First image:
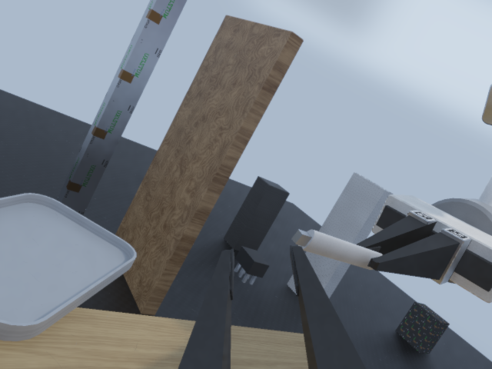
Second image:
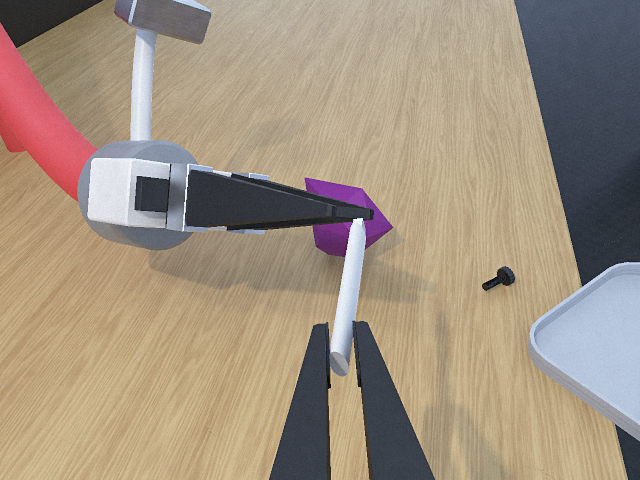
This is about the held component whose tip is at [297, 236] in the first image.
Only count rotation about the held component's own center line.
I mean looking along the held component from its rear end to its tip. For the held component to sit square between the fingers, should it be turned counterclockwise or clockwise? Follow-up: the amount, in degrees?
11° clockwise
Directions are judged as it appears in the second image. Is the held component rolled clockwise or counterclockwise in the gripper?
Counterclockwise
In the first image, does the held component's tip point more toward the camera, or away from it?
Toward
